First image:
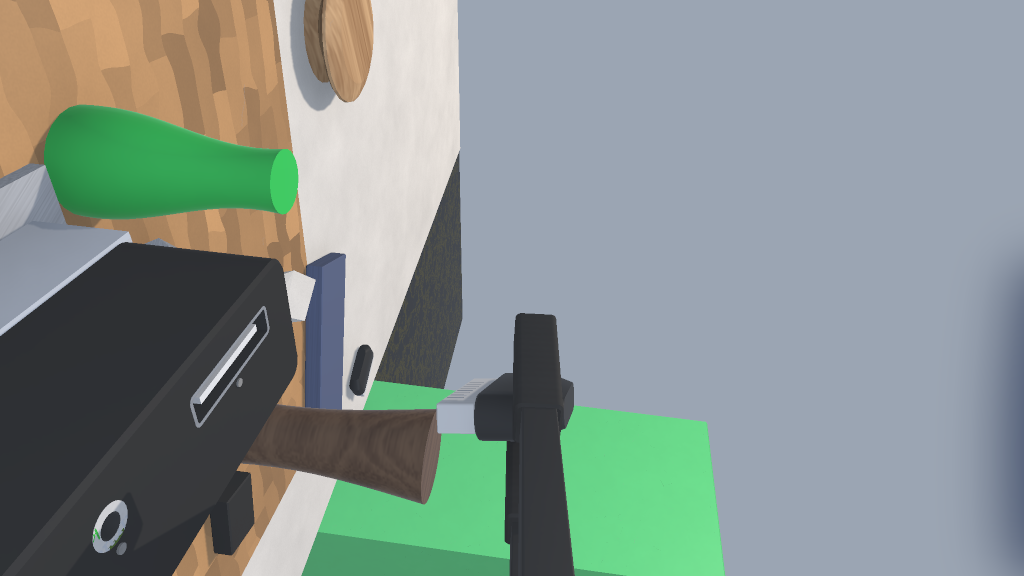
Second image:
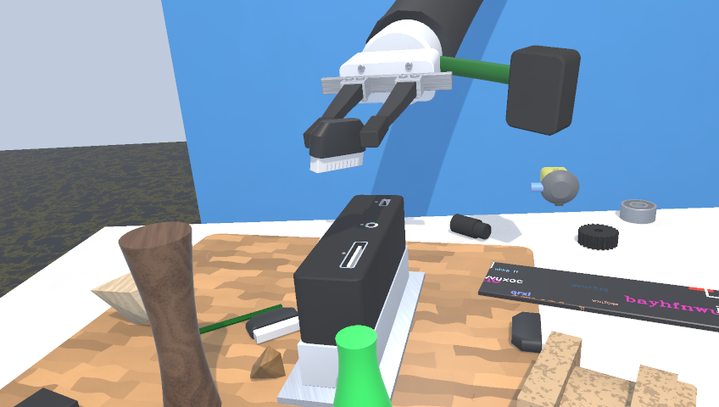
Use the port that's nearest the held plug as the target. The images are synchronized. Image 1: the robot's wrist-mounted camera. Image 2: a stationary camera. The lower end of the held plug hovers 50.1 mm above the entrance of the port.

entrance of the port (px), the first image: (233, 361)
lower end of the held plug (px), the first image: (457, 403)
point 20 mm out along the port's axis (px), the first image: (321, 372)
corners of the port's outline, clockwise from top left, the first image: (263, 308), (267, 330), (198, 424), (191, 401)
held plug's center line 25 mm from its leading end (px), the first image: (569, 403)
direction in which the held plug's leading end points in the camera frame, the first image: [-0.98, 0.02, 0.18]
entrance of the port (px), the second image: (354, 254)
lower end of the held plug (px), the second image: (336, 167)
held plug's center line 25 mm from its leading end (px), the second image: (341, 120)
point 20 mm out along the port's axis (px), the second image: (351, 220)
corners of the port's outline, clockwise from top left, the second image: (355, 242), (366, 242), (352, 267), (340, 266)
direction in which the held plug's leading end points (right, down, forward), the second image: [-0.10, 0.93, 0.35]
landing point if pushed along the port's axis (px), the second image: (344, 254)
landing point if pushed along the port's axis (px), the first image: (241, 375)

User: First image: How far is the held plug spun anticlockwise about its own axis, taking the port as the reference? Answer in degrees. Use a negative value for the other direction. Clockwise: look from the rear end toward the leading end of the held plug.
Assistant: -32

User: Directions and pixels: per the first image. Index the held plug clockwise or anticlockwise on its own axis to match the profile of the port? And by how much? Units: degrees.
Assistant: anticlockwise, 32°

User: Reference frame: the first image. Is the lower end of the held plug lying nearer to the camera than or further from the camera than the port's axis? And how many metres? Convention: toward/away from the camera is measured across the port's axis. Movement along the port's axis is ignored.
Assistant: further, 0.005 m

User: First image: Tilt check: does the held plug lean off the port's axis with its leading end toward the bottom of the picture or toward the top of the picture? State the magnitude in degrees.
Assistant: down, 7°

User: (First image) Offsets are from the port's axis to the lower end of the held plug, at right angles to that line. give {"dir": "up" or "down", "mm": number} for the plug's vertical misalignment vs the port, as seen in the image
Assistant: {"dir": "down", "mm": 3}

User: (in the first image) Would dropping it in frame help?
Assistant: No

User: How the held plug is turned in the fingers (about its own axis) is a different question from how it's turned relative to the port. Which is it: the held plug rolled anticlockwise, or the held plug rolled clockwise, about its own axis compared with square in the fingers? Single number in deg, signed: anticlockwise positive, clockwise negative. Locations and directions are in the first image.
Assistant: -31

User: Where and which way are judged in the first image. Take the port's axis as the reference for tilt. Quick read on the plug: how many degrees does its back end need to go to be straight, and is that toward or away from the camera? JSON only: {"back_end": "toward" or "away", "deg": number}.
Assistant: {"back_end": "away", "deg": 7}

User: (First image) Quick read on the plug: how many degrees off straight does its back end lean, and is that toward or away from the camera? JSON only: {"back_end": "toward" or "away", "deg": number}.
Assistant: {"back_end": "toward", "deg": 7}

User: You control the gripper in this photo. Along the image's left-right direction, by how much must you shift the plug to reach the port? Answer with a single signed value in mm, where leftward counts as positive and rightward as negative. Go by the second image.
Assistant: -5 mm
